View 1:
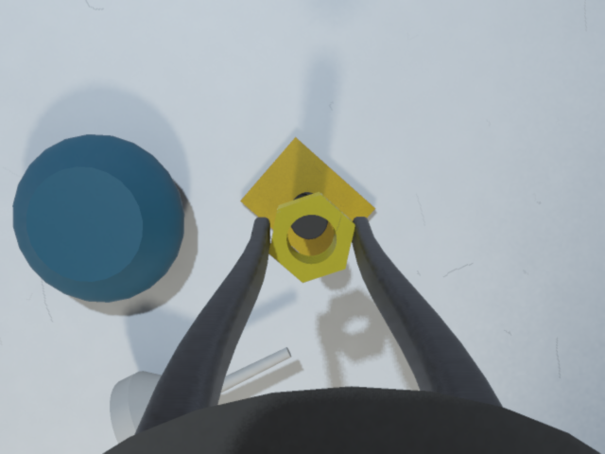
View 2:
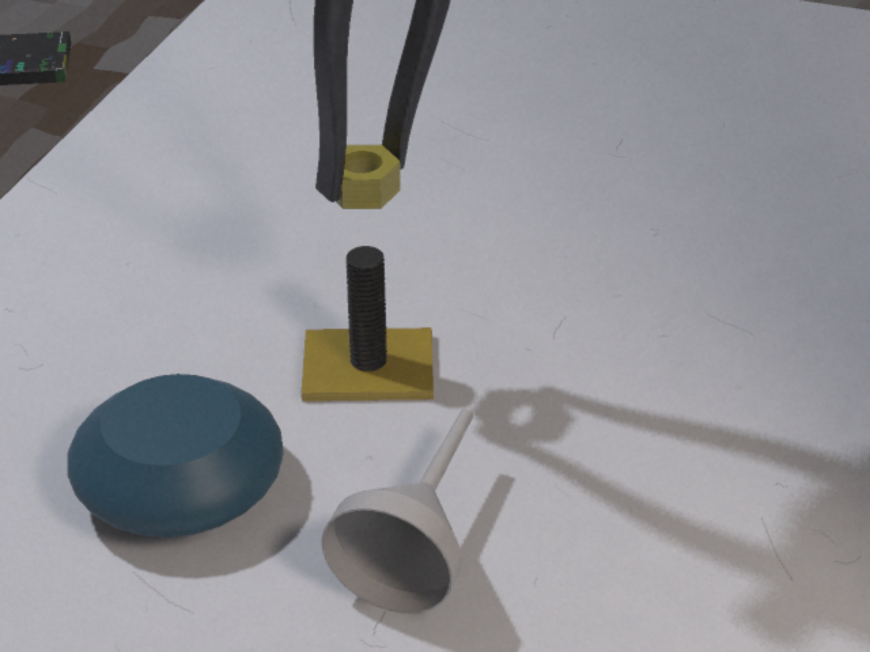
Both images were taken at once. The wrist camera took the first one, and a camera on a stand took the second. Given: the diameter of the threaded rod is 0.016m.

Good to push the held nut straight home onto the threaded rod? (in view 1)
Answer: Yes. It's lined up and straight, so guide it straight on.
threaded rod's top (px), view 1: [309, 221]
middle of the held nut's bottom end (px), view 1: [310, 233]
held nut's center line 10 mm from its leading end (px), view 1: [311, 237]
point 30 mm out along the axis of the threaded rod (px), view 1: [310, 232]
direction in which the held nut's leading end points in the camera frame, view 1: [0.00, -0.14, 0.99]
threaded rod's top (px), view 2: [365, 256]
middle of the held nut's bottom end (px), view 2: [362, 191]
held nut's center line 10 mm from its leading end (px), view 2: [361, 169]
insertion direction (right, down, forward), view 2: [0.01, 0.79, 0.62]
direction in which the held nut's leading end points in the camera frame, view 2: [0.01, 0.79, 0.62]
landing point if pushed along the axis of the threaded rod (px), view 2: [365, 256]
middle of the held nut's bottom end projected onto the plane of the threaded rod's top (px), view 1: [309, 221]
